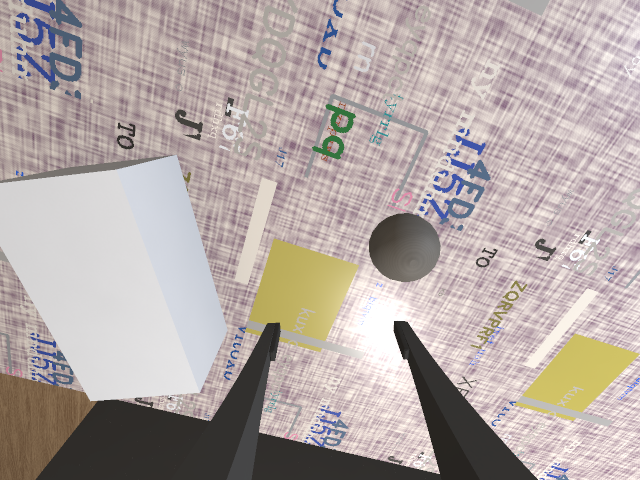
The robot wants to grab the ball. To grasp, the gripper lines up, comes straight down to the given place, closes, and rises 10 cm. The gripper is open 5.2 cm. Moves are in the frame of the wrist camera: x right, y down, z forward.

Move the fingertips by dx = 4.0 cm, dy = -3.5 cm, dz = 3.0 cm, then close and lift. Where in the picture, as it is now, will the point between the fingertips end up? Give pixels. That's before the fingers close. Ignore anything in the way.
[404, 248]

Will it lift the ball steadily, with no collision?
Yes.
